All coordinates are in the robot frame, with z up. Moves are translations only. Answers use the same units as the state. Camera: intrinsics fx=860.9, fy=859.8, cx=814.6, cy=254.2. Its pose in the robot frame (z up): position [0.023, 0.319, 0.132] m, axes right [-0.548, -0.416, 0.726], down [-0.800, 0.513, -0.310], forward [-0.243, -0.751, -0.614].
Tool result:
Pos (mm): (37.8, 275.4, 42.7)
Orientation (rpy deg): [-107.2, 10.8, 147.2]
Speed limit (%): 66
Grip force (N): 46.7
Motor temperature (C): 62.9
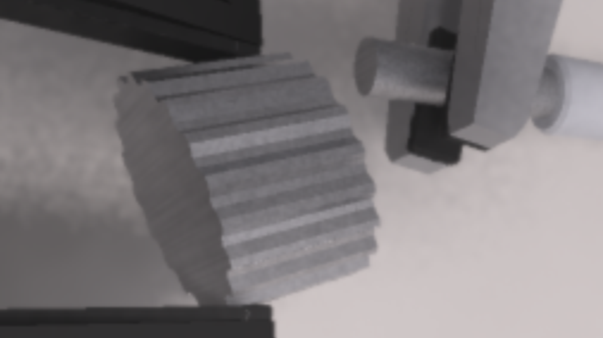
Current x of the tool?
37.8
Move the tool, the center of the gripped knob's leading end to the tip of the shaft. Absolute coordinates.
(44.3, 265.7, 46.1)
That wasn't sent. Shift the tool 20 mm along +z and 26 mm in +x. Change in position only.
(26.0, 0.0, 20.0)
